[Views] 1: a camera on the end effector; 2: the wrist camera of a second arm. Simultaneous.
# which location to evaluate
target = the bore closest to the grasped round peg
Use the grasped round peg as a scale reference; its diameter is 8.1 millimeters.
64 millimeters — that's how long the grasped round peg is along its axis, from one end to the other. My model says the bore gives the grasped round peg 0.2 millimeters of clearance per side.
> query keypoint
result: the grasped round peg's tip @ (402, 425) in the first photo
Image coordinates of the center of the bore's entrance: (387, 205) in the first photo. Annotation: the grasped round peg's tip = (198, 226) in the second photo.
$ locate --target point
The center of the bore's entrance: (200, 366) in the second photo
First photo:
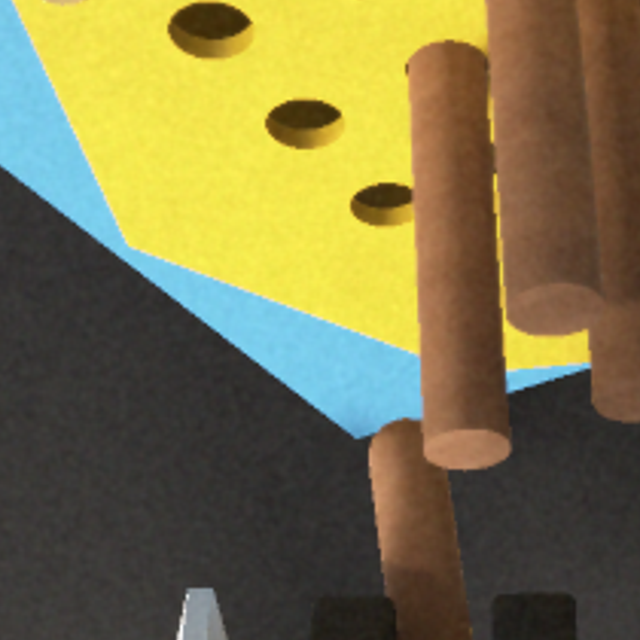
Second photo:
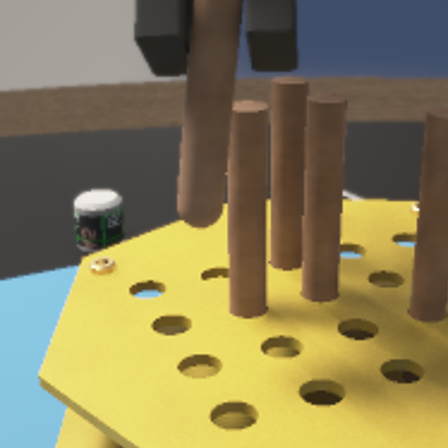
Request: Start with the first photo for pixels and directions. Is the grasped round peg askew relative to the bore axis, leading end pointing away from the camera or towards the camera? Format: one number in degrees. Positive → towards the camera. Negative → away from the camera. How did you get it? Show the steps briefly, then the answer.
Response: If it were straight, the grasped round peg would be seen about 61° from end-on
It's seen about 57° from end-on
Its rear end leans 61 - 57 = 4° towards the camera, so its leading end points away from the camera
So: -4
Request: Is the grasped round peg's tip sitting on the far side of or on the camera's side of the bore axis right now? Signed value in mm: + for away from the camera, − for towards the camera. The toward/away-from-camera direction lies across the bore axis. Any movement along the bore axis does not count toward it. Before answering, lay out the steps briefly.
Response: The first photo: leading end at (402, 425), bore at (387, 205)
The second photo: leading end at (198, 226), bore at (200, 366)
Let g be the gap along the axis, d the offset away from the first photo's camera, and s the offset to the right in the first photo
s ≈ 0.8 mm
In the first photo it looks 23.2 mm out along the axis: 0.81 g + 0.58 d = 23.2
In the second photo it looks 24.0 mm out along the axis: 0.84 g - 0.53 d - 0.1 s = 24.0
Solving: g = 28.7 mm, d = 0.0 mm
So: 0.0
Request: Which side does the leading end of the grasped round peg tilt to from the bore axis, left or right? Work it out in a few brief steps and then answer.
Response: Leading end at (402, 425)
20 mm back along its center line: (425, 587)
If it were straight, that would be at (408, 596)
The difference has a component of 17.0 px right
At about 9.78 px/mm, that's 17.0 / 9.78 = 1.7 mm
Its rear end leans asin(1.7 / 20) = 5° that way, so its leading end points left
So: Left
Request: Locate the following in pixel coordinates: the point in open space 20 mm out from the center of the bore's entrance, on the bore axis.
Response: (392, 356)
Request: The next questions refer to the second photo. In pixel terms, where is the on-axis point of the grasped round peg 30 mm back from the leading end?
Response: (213, 54)
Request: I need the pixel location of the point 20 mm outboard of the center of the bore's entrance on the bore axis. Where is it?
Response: (195, 271)
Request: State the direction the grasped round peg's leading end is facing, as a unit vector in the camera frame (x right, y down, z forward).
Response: [-0.12, 0.90, 0.41]
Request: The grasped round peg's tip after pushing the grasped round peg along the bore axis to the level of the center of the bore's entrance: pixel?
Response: (204, 366)
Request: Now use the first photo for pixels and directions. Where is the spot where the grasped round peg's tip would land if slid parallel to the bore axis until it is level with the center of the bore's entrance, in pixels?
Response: (394, 204)
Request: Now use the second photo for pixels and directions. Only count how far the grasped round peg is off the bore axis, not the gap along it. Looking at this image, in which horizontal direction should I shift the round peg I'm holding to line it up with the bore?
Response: To the left.
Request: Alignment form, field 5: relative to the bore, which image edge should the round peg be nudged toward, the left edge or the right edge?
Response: Left edge
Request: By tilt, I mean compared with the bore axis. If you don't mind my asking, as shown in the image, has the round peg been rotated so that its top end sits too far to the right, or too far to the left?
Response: Its top end sits 6° too far to the right.
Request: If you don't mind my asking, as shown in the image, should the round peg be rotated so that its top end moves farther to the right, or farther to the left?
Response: Its top end should move 6° farther to the left.
